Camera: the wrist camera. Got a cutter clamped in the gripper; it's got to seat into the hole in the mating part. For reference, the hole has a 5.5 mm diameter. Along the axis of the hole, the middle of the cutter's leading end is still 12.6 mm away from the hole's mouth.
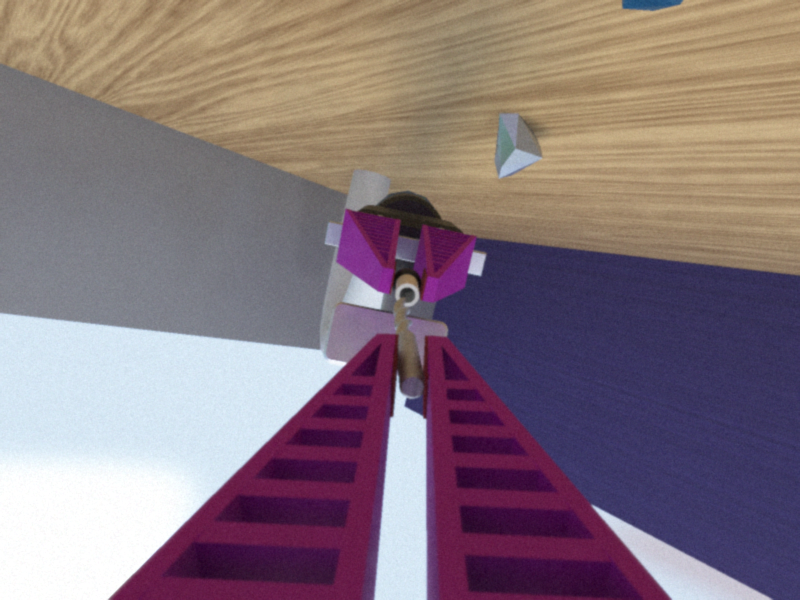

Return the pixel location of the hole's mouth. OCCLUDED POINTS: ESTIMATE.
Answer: [407, 295]
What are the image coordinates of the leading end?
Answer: [400, 304]
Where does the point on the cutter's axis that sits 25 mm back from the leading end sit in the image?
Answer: [404, 326]
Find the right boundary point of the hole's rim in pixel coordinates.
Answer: [415, 295]
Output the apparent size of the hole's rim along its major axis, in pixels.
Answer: 16 px
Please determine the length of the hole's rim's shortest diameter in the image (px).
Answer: 16 px
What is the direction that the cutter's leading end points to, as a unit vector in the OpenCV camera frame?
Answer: [-0.05, -0.23, 0.97]
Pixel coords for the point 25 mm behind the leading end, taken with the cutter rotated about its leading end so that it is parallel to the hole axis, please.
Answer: [400, 326]
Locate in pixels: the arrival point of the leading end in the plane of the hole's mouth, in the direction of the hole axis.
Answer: [400, 295]
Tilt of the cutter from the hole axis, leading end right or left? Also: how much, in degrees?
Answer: left, 2°
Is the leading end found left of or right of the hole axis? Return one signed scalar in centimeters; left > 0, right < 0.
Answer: 0.22
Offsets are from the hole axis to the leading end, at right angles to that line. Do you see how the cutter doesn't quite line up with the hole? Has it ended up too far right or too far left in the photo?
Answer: It's ended up too far left.
